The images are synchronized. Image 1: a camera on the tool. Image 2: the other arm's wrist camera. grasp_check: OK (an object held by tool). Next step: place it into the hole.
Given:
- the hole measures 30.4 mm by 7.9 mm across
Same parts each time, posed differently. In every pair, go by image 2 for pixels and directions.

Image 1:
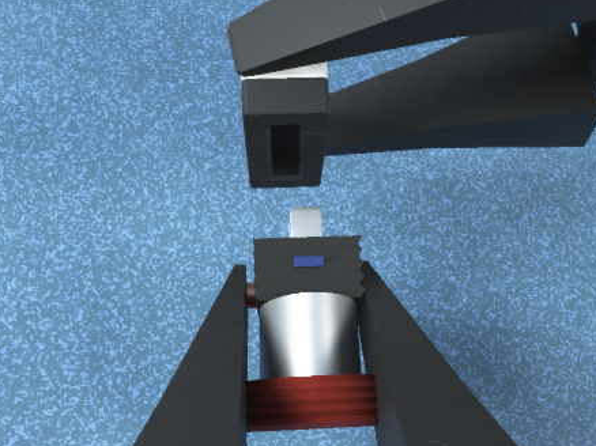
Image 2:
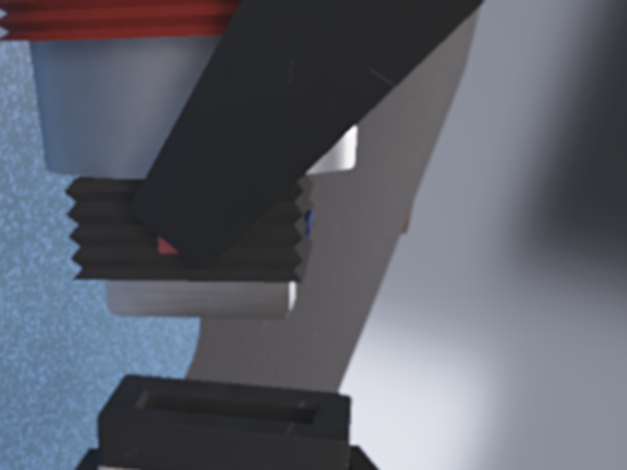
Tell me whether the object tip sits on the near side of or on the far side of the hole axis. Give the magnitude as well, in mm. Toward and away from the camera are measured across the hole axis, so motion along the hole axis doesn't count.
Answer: Near side, 3.1 mm
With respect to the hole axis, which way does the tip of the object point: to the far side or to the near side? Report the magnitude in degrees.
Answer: Near side, 1 deg
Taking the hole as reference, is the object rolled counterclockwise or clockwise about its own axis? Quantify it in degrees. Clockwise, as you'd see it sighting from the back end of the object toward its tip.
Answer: 0 deg
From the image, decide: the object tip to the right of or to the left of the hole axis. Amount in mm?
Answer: Left, 5.4 mm
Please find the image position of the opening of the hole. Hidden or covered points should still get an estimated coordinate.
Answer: [229, 404]
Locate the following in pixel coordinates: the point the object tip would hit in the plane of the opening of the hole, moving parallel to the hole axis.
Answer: [198, 410]
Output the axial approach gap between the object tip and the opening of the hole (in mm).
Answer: 18.1 mm

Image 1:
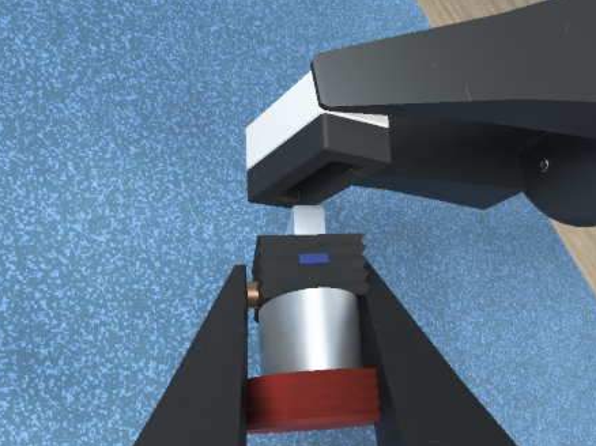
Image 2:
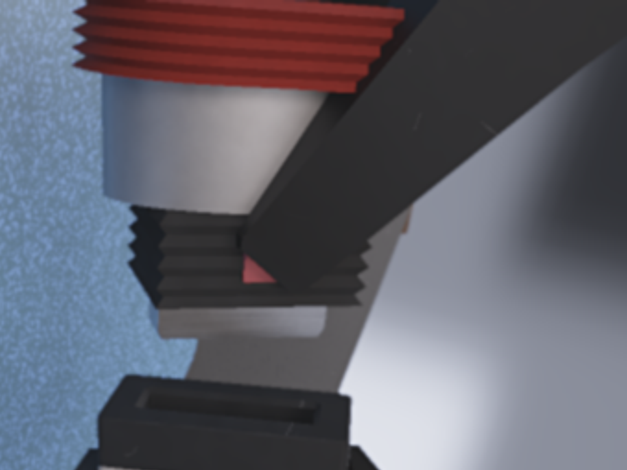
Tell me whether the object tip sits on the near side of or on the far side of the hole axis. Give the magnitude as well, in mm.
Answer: Far side, 4.8 mm
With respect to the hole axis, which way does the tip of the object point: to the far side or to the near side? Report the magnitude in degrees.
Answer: 0 deg
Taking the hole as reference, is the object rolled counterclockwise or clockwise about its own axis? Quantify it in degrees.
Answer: Counterclockwise, 24 deg
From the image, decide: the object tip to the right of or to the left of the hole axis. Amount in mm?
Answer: Right, 0.5 mm
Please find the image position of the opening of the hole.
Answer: [229, 404]
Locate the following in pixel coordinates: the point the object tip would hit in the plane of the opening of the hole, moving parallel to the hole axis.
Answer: [232, 394]
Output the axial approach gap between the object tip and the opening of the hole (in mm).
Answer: 12.3 mm

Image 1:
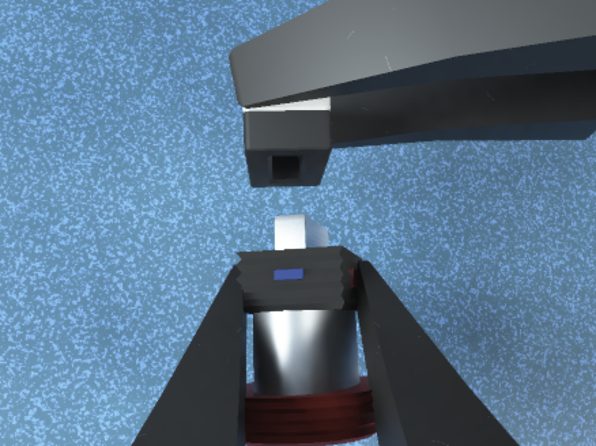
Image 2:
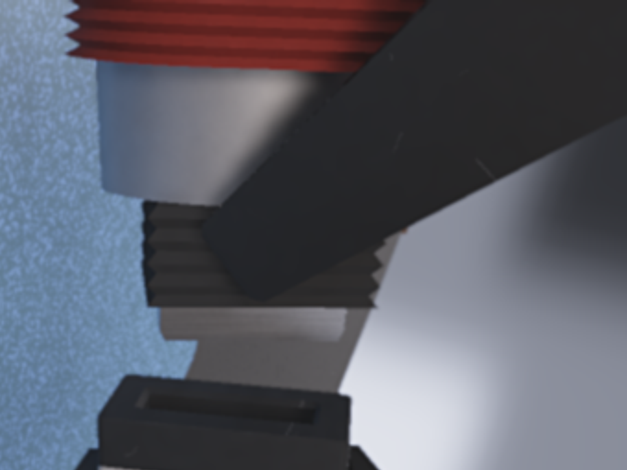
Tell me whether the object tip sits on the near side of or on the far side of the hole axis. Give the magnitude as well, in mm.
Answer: Near side, 4.1 mm
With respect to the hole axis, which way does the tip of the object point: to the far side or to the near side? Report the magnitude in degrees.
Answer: 0 deg
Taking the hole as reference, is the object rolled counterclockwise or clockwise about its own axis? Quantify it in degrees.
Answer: Counterclockwise, 15 deg
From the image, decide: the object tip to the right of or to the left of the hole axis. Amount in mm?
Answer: Right, 2.7 mm
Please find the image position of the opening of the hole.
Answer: [229, 404]
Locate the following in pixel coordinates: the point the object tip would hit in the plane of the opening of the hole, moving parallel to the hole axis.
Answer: [244, 414]
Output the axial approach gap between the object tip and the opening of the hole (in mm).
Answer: 15.0 mm
